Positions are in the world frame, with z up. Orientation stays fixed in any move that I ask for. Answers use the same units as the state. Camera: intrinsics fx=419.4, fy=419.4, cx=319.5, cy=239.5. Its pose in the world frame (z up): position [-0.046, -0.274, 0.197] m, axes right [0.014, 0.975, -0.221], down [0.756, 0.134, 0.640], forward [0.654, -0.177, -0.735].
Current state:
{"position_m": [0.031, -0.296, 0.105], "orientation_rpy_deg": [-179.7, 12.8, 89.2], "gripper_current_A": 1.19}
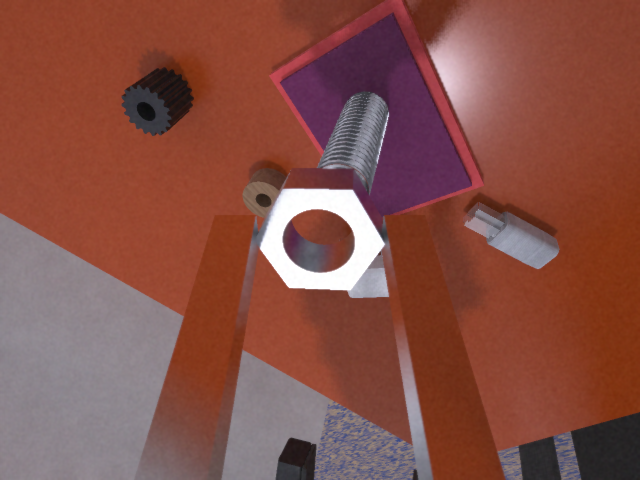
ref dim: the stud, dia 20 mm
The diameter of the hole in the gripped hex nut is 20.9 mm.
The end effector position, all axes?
[0.031, -0.296, 0.105]
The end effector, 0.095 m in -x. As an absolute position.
[-0.064, -0.296, 0.105]
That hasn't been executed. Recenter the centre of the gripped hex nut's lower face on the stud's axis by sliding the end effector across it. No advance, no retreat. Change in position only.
[-0.004, 0.003, 0.000]
